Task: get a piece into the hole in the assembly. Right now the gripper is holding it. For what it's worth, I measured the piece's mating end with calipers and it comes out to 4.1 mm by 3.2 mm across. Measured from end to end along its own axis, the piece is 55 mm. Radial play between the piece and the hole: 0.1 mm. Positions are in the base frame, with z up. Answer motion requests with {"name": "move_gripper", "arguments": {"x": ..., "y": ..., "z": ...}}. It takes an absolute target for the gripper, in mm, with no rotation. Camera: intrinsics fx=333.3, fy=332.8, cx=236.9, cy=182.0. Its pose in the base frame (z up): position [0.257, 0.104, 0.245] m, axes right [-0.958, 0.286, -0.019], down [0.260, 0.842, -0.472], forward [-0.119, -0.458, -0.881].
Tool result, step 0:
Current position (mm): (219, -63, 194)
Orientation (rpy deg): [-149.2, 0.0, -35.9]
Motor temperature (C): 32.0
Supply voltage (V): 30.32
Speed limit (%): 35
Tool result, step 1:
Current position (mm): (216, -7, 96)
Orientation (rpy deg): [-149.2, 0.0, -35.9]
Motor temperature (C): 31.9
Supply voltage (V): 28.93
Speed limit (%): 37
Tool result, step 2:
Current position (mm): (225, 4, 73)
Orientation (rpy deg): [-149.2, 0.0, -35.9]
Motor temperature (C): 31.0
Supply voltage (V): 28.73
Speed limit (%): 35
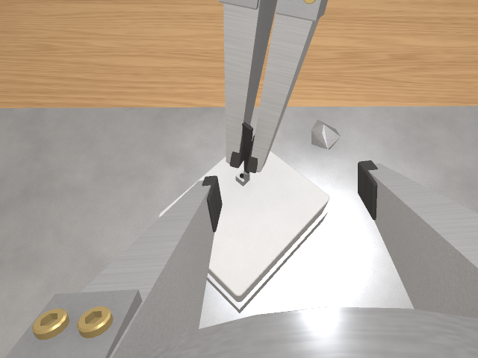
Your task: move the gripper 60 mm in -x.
{"name": "move_gripper", "arguments": {"x": 165, "y": 4, "z": 73}}
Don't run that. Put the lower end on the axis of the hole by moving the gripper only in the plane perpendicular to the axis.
{"name": "move_gripper", "arguments": {"x": 226, "y": 0, "z": 73}}
